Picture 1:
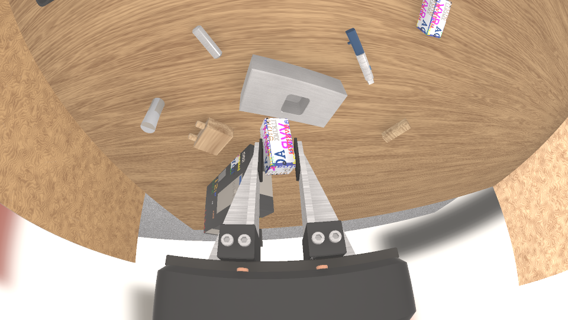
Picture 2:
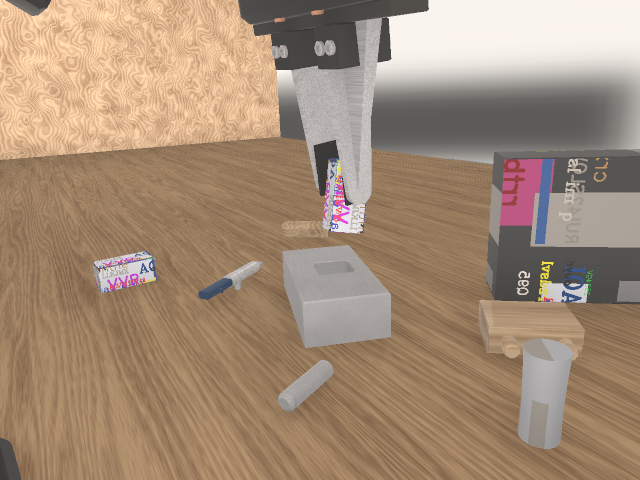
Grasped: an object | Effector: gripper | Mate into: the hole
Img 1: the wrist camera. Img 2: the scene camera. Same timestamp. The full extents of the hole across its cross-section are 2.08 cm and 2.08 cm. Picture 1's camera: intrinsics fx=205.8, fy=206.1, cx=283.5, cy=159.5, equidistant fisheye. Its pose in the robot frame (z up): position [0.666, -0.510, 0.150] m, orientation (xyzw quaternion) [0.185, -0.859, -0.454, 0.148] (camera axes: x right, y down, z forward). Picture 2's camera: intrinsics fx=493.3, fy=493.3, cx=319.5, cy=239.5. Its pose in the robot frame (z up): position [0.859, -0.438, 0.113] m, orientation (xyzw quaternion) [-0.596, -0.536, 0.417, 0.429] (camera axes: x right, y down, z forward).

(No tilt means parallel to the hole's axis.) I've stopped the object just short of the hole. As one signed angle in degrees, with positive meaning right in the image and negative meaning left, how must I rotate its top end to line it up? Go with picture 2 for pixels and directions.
-7°

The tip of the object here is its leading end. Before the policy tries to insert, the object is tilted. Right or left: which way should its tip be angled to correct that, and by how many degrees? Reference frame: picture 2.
Right, 7 degrees

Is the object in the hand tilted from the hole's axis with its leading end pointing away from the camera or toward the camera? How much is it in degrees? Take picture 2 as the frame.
Toward, 10°

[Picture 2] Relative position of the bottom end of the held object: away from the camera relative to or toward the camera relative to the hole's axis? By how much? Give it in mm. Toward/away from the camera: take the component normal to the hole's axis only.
Toward, 20 mm

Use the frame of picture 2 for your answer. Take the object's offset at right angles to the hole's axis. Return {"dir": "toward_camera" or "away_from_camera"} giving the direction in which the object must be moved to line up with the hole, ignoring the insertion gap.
{"dir": "away_from_camera"}

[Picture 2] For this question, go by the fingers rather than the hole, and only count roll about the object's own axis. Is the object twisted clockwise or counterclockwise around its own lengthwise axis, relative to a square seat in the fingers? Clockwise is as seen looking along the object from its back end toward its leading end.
Clockwise
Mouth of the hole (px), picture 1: (295, 105)
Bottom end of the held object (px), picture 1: (273, 124)
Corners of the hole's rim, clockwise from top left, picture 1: (288, 93), (311, 99), (301, 116), (279, 111)
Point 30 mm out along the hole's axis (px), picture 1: (300, 131)
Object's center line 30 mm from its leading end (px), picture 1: (279, 161)
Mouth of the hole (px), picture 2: (333, 266)
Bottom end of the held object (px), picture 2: (342, 230)
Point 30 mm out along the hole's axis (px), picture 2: (332, 216)
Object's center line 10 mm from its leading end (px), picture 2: (344, 211)
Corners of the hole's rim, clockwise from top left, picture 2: (312, 262), (346, 259), (355, 271), (319, 274)
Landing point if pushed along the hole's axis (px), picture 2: (343, 279)
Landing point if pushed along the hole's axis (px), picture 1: (271, 101)

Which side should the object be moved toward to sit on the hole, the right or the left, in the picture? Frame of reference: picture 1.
right

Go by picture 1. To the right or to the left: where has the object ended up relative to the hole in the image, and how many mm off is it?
To the left, 19 mm
